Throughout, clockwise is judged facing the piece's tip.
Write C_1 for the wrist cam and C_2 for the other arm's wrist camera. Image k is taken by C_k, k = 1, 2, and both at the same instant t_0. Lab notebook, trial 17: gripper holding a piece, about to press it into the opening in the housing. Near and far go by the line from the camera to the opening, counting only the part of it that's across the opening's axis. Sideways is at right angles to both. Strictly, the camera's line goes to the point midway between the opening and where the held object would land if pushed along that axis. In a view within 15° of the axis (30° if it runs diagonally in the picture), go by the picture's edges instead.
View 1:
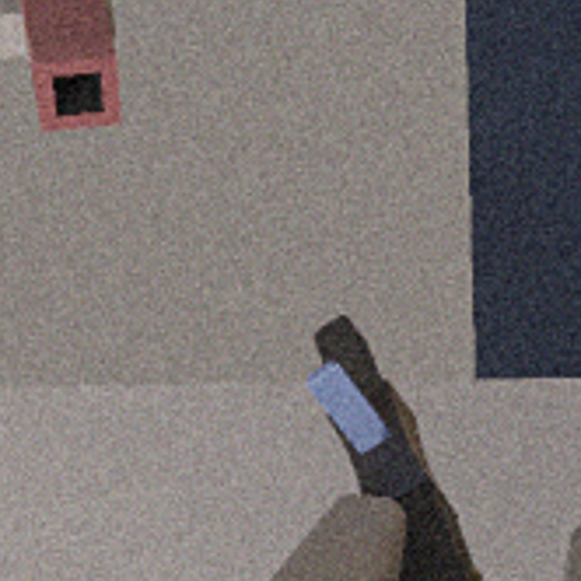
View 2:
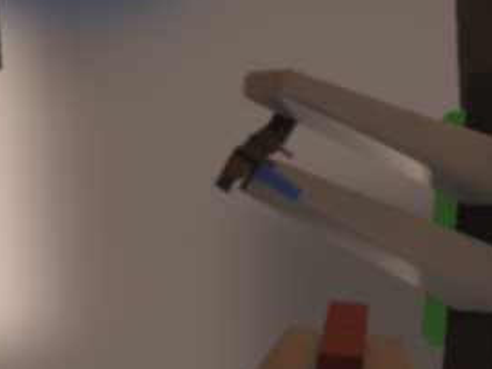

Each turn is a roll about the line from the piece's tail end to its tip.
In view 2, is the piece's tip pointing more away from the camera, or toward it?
toward
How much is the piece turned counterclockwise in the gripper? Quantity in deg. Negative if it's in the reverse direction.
-30
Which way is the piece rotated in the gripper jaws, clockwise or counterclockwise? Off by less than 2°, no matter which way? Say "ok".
clockwise
